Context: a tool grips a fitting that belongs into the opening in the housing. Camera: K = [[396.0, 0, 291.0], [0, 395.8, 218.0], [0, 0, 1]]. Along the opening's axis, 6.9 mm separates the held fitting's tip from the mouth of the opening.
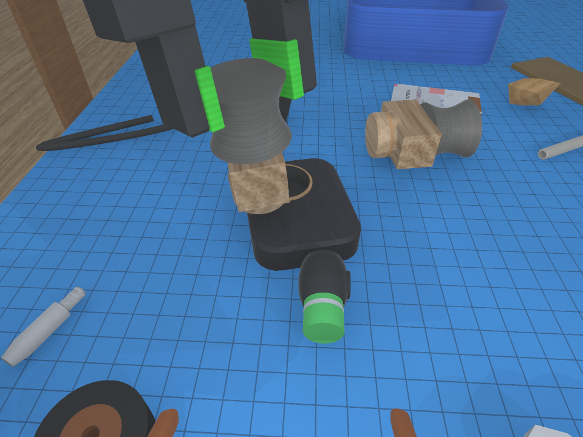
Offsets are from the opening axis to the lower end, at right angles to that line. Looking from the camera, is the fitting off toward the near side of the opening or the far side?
Near side

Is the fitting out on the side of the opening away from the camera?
No

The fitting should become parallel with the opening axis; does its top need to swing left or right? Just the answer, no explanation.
right

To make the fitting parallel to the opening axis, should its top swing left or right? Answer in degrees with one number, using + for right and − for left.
4.6

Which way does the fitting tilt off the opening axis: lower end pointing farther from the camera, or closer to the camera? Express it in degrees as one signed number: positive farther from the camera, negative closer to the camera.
2.2

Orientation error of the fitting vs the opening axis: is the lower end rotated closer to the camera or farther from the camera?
farther

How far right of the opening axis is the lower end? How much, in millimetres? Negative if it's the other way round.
-12

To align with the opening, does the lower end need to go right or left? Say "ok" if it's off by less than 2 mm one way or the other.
right
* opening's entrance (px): [283, 180]
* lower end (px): [261, 195]
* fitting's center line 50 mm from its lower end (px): [244, 105]
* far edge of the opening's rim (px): [282, 165]
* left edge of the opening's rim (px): [257, 181]
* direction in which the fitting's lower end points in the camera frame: [0.08, 0.69, 0.72]
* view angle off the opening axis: 51.8 degrees
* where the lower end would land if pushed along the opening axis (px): [262, 205]
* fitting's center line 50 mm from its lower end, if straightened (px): [254, 102]
